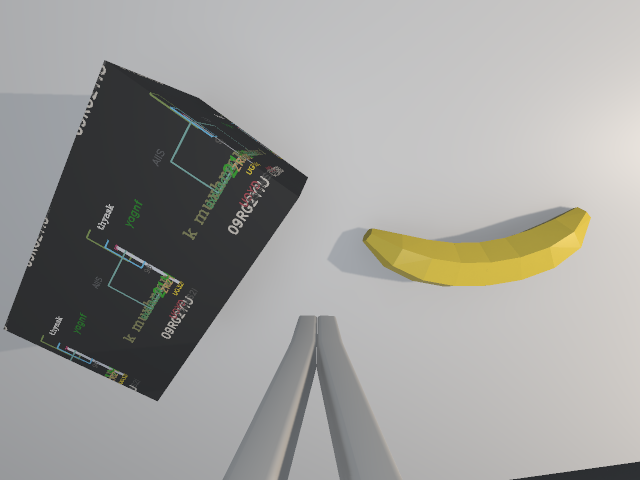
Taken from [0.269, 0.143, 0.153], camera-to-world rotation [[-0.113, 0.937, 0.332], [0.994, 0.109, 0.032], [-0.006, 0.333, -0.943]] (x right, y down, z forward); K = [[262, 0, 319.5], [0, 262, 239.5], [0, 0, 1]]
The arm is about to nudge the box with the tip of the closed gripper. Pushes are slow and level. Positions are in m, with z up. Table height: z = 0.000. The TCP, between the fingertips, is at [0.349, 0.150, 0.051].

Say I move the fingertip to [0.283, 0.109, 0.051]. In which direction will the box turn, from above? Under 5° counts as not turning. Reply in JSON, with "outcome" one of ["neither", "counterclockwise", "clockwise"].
{"outcome": "counterclockwise"}

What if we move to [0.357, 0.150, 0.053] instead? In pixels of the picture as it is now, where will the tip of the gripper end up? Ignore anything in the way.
[315, 347]

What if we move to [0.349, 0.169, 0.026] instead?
[351, 303]

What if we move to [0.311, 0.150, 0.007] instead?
[325, 225]
